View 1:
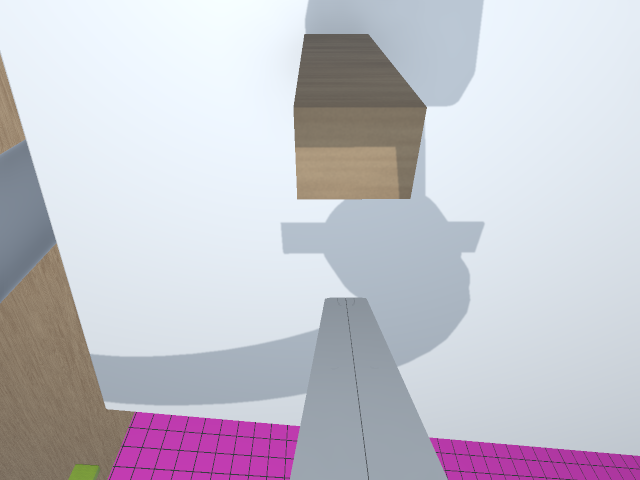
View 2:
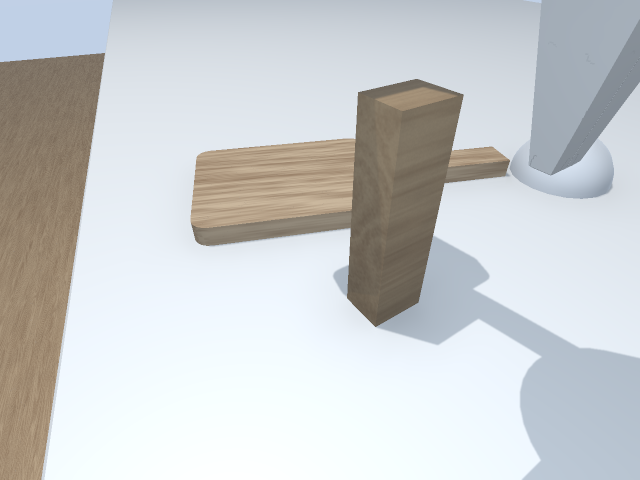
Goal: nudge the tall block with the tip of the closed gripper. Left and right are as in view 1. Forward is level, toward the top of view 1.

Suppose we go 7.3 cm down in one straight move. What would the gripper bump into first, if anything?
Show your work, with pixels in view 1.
Path of the gripper's tip: (345, 302) to (335, 195)
Height above the table: 10.3 cm to 3.0 cm
Nothing is in the way.
Answer: Nothing
